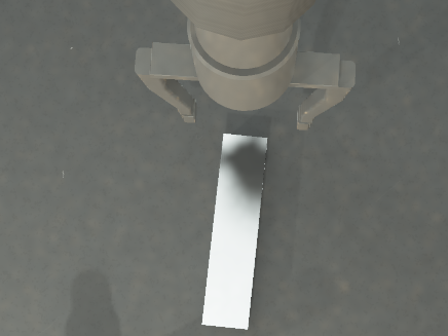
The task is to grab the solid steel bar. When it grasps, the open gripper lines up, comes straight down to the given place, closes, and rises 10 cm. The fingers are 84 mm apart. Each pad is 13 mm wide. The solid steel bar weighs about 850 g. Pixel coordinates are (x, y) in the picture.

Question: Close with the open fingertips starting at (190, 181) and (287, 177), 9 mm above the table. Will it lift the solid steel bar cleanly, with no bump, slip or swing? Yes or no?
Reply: No
